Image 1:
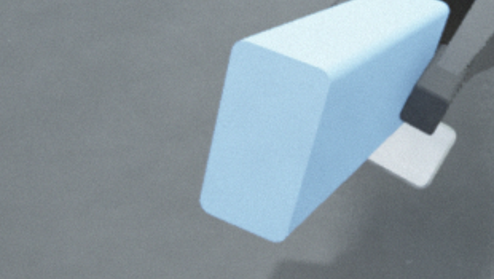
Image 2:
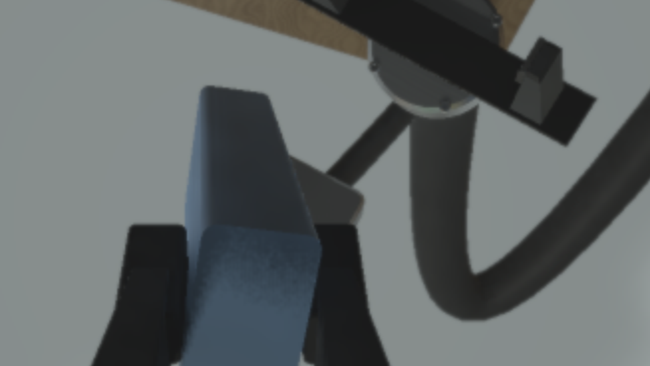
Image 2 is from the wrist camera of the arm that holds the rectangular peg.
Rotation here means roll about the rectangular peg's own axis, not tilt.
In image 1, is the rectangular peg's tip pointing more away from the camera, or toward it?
toward

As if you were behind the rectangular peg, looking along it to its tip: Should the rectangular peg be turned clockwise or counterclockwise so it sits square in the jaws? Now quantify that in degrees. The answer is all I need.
9 degrees counterclockwise

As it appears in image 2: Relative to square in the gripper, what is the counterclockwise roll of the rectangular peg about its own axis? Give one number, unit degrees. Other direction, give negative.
-9

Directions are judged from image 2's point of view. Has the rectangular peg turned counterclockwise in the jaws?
no

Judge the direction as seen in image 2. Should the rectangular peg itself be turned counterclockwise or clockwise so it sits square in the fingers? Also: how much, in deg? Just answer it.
9 degrees counterclockwise
